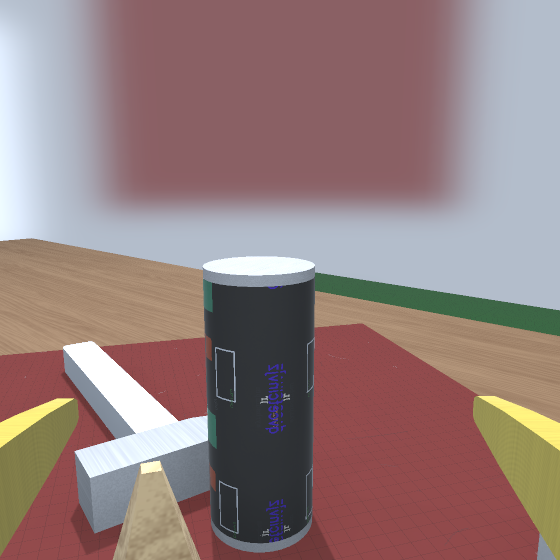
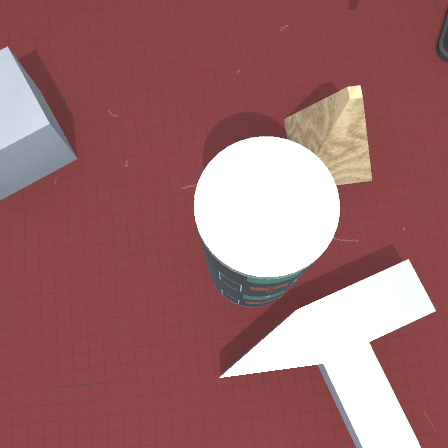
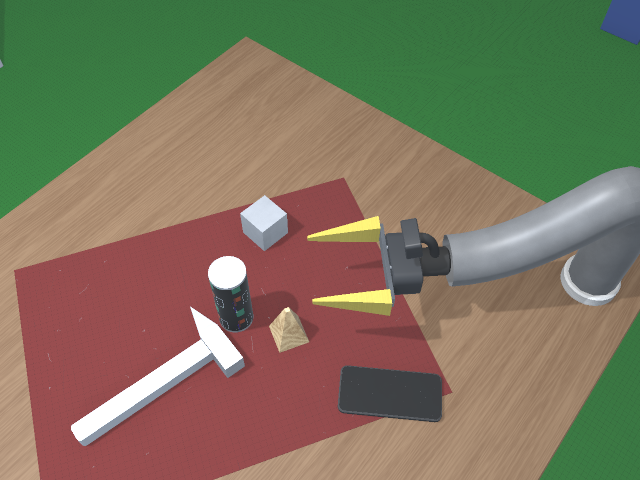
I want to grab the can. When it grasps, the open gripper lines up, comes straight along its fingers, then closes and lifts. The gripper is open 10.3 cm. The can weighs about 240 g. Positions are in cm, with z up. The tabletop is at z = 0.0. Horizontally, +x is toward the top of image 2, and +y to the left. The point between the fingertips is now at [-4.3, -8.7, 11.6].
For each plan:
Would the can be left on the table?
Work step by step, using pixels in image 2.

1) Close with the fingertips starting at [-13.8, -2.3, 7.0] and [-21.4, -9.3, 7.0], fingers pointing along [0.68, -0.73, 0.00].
Open fingertips: [152, 200] and [301, 360]
Their height above the table: 7.0 cm
Way in: clear.
The fingers overlap it by 0.2 cm from their tips.
They only catch its edge, so the first finger pushes it aside.
Answer: Yes.
